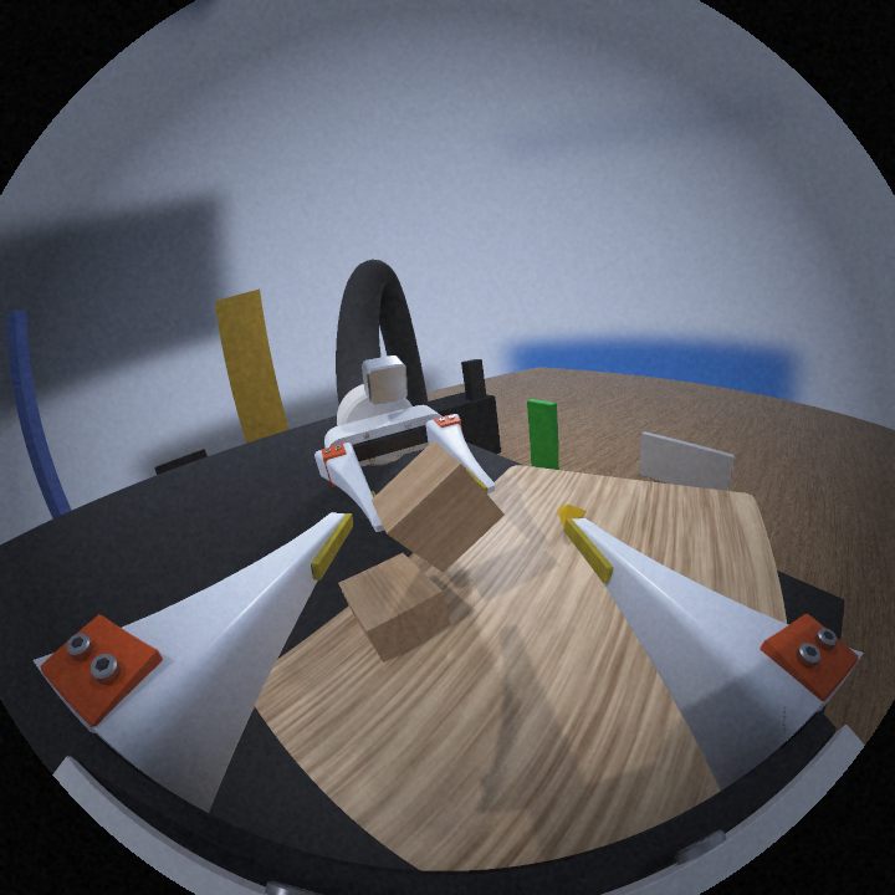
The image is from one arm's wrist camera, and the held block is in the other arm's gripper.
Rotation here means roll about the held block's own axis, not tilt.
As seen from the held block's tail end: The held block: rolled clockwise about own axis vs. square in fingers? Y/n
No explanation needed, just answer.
Yes
